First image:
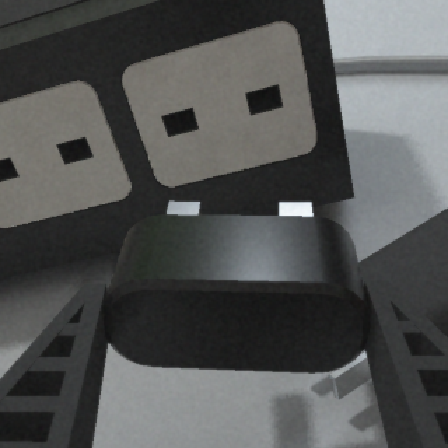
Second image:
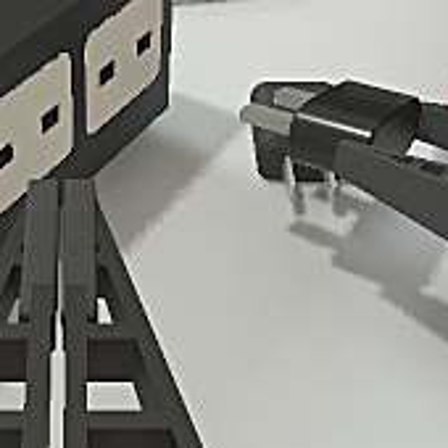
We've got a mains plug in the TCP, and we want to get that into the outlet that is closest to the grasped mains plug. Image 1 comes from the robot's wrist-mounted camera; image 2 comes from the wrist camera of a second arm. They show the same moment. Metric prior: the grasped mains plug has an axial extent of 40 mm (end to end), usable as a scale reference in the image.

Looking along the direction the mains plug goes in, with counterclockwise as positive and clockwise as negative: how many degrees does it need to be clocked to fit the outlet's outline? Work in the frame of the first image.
14.1°
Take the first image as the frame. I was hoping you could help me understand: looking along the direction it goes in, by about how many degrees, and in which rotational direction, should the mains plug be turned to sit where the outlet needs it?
14.1° counterclockwise
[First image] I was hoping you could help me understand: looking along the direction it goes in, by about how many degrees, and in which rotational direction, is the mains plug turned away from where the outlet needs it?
14.1° clockwise
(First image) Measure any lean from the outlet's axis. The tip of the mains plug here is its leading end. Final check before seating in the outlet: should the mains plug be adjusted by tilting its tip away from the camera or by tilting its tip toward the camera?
It should be adjusted by tilting its tip 3.6° toward the camera.
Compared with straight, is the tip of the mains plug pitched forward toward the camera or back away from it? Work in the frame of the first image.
The tip is pitched back away from the camera.
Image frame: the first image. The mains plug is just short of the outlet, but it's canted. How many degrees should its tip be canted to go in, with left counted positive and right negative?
+3.3°
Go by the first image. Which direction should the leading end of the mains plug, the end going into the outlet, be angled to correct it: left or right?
left
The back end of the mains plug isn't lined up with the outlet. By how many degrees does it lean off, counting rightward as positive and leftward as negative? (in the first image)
-3.3°
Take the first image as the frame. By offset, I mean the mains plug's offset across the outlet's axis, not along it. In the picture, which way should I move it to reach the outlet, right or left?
left
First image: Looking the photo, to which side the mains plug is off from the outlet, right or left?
Right
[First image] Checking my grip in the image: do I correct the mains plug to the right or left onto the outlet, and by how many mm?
Left, 2.8 mm
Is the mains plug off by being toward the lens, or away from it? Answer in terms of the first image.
Away from the lens, 1.6 mm.
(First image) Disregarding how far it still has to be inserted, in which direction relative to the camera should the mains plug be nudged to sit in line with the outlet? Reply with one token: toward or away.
toward
